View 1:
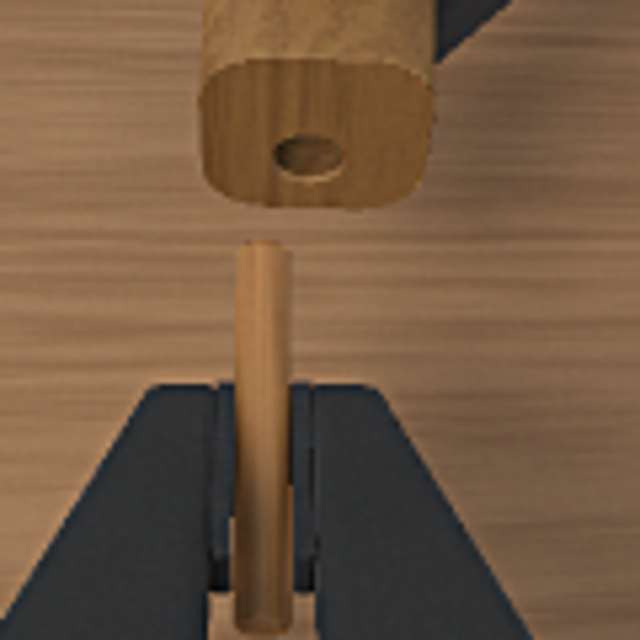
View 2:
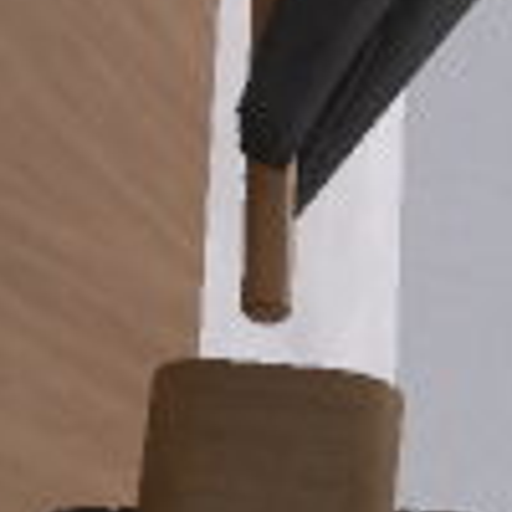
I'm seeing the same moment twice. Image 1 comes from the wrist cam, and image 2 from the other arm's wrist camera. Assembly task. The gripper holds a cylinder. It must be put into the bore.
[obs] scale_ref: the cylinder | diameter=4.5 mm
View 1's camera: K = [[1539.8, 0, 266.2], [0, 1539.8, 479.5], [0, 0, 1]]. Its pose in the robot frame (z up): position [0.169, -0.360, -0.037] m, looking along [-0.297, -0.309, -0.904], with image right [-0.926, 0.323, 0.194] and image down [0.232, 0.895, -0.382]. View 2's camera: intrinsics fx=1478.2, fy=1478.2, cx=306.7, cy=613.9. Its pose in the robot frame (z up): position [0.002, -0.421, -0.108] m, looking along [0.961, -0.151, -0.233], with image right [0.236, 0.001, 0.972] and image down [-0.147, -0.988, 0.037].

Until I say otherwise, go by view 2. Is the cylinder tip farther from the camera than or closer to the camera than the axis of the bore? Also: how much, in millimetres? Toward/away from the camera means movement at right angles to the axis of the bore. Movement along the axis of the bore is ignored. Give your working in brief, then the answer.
View 2: tip at [266, 317], bore at [246, 404]
View 1: tip at [263, 249], bore at [308, 159]
Let g be the gap along the axis, d the offset away from view 2's camera, and s the offset to the right in view 2
s ≈ 0.8 mm
In view 2 it looks 7.6 mm out along the axis: 0.94 g - 0.33 d = 7.6
In view 1 it looks -3.4 mm across the axis (right is positive): -1.0 d - 0.09 s = -3.4
Solving: g = 9.3 mm, d = 3.3 mm
So: 3.3 mm farther

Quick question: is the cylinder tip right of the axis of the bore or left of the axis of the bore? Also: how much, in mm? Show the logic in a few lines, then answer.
Tip at [266, 317], bore at [246, 404]
Gap along the axis ≈ 9.3 mm
Pushed straight in, it lands at [254, 419]
Its miss has a component of 9.5 px right
Scale that way ≈ 11.94 px/mm
Offset = 9.5 / 11.94 = 0.8 mm
So: 0.8 mm right
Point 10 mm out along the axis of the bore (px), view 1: [306, 261]
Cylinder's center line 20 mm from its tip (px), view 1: [263, 481]
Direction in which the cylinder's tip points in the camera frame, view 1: [0.00, -0.94, 0.34]
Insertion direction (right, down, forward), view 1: [0.03, -0.91, 0.41]
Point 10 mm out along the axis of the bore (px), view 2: [259, 292]
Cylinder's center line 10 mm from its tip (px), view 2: [269, 209]
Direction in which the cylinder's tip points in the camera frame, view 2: [-0.02, 0.98, -0.18]
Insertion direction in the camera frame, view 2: [-0.10, 0.97, -0.20]
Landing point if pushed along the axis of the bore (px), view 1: [267, 155]

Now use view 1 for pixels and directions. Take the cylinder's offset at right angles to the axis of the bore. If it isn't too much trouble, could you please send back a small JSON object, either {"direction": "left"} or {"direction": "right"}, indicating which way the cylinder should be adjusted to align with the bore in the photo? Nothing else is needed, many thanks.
{"direction": "right"}

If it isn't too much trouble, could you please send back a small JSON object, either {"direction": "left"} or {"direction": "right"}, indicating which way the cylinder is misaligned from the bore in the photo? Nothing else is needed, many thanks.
{"direction": "left"}

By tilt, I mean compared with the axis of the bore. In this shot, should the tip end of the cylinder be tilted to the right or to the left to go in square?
It should be tilted to the right.

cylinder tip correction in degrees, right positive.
2
